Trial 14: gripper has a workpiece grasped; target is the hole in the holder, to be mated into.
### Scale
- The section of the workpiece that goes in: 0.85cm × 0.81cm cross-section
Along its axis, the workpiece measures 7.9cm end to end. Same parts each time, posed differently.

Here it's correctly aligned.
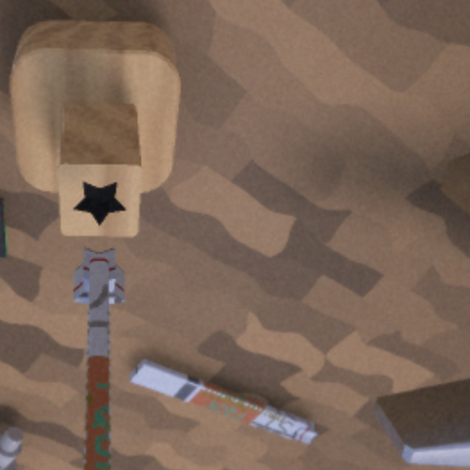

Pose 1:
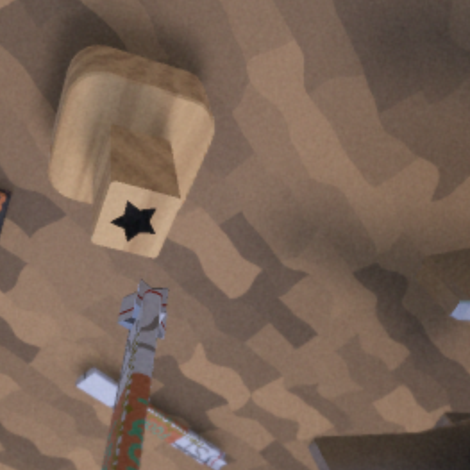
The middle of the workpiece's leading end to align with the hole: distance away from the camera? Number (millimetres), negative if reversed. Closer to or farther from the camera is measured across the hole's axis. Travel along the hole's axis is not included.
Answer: +2.3
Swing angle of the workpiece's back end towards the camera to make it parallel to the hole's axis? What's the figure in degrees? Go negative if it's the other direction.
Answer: -8
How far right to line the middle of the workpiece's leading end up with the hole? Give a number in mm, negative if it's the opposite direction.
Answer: -1.3
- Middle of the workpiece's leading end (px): (147, 298)
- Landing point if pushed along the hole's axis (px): (140, 211)
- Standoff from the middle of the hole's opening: 28.2 mm

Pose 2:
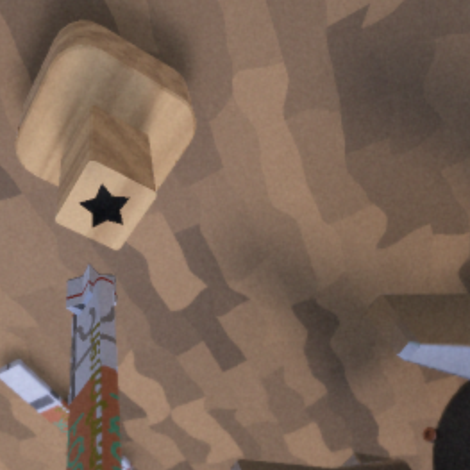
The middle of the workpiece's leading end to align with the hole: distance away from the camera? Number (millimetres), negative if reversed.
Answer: -0.8
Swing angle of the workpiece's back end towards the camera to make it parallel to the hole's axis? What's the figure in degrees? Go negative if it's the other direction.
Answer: -3
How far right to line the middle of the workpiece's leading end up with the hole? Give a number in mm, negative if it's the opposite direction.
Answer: +2.4
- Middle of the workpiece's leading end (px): (92, 283)
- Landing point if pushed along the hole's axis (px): (93, 210)
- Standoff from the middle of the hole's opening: 23.8 mm

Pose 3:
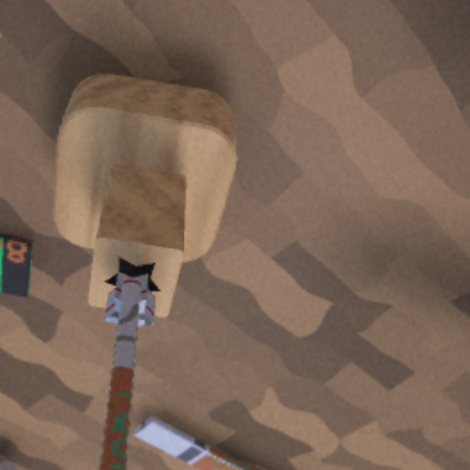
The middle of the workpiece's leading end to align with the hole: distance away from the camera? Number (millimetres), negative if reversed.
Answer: +0.5
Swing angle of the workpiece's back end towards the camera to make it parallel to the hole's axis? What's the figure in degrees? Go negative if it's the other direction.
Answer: -5
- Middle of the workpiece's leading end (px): (132, 288)
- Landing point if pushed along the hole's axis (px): (133, 277)
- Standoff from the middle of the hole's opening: 3.1 mm
